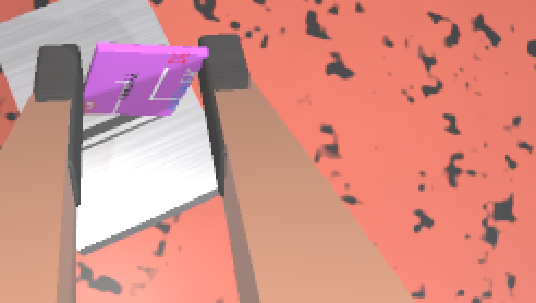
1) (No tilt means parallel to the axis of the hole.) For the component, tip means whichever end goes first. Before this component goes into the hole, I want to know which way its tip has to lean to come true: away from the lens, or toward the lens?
Away from the lens
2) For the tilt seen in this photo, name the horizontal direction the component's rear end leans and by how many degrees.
Right, 9°
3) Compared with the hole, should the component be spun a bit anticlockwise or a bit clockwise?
anticlockwise
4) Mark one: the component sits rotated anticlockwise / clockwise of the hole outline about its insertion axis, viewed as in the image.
clockwise
